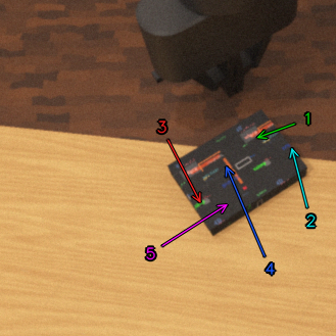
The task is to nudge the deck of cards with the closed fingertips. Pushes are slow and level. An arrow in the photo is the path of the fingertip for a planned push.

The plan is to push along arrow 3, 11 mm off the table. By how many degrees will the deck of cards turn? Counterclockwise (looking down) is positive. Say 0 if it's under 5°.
38
